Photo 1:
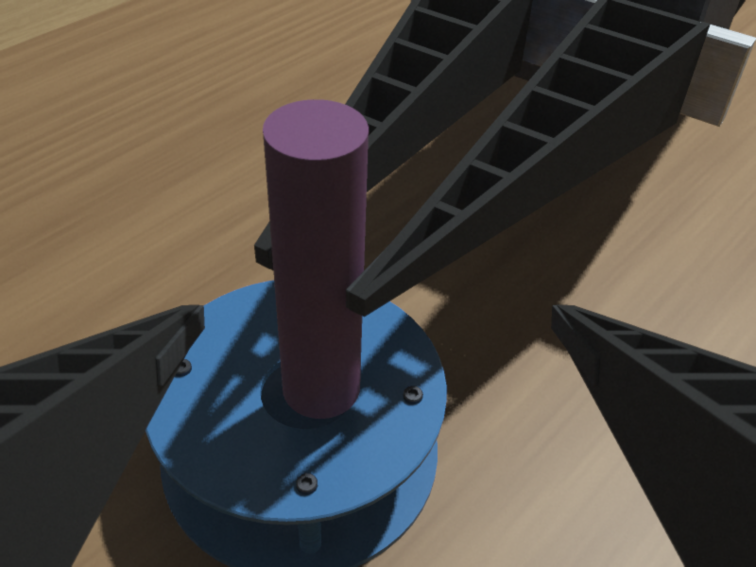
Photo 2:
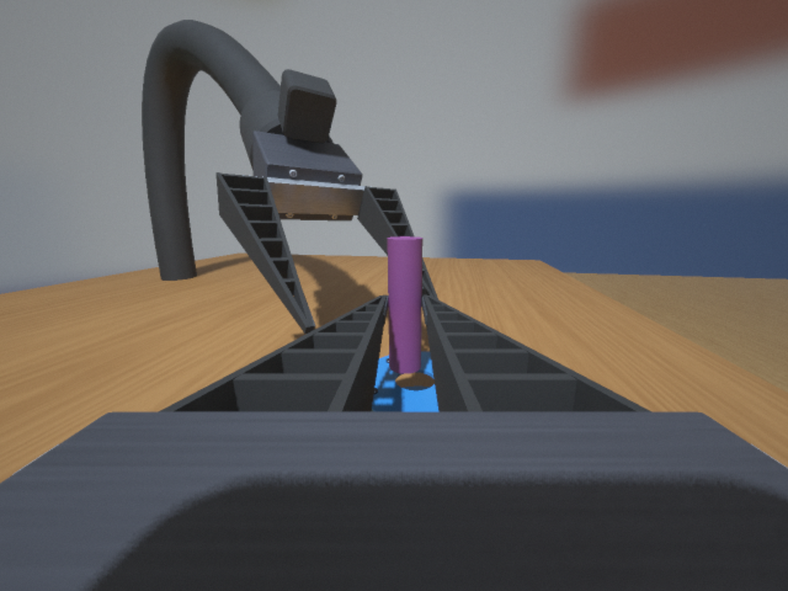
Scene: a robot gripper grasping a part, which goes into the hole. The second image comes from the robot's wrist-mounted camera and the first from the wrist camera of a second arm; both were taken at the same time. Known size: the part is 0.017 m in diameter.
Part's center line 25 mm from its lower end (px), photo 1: (319, 308)
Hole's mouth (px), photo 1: (307, 389)
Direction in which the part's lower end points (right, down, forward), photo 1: [-0.04, 0.71, 0.71]
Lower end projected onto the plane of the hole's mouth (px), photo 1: (322, 405)
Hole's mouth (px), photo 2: (415, 379)

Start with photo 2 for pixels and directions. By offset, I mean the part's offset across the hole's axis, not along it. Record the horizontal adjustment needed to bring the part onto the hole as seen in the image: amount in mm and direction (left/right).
5 mm right

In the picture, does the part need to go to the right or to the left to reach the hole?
It needs to go to the right.
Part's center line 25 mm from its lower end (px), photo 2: (405, 321)

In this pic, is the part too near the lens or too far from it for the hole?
Too far

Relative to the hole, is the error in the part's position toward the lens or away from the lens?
Away from the lens
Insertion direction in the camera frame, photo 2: [0.00, 0.97, 0.23]
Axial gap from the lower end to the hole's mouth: 7 mm
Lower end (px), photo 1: (321, 386)
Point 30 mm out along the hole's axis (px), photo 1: (302, 299)
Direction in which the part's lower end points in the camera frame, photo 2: [0.00, 0.97, 0.24]
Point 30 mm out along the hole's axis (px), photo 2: (415, 326)
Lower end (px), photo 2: (405, 365)
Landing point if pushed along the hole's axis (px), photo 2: (405, 377)

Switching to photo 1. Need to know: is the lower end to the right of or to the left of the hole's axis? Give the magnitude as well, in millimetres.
3 mm right
